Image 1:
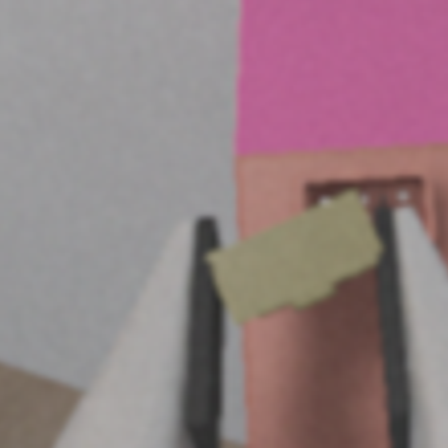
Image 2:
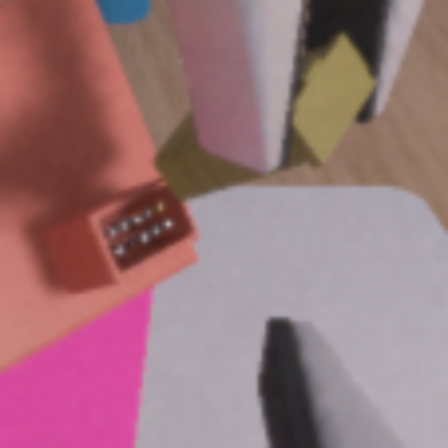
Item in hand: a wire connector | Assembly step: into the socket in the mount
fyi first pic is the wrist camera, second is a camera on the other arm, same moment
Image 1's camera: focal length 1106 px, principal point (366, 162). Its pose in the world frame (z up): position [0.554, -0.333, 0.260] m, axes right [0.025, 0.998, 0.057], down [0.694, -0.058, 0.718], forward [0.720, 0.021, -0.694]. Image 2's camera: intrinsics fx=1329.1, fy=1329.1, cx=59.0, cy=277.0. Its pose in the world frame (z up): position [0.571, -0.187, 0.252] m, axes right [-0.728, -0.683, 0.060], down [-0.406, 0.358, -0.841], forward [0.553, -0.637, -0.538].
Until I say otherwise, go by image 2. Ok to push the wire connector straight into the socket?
Not yet. Twist the wire connector 21 degrees clockwise, as seen from its rear end. Shift the wire connector 9.5 mm toward the bottom of the picture and 8.4 mm nearer to the camera. Then guide it straight in.
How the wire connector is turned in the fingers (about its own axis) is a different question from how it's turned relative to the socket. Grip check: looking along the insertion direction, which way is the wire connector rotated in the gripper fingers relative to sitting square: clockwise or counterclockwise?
Counterclockwise
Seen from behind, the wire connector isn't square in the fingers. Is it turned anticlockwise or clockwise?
anticlockwise
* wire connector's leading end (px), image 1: (304, 266)
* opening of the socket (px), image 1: (365, 207)
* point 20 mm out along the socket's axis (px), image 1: (366, 193)
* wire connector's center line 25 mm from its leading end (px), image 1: (297, 258)
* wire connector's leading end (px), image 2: (191, 148)
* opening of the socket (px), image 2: (147, 226)
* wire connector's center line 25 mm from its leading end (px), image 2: (314, 104)
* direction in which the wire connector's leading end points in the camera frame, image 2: [-0.62, 0.17, 0.77]
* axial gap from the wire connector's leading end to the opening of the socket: 6.0 mm
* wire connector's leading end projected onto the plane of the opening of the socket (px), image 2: (165, 157)
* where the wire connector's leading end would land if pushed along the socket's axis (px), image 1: (306, 268)
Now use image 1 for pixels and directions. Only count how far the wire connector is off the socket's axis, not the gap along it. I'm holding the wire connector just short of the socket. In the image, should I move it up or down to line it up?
up
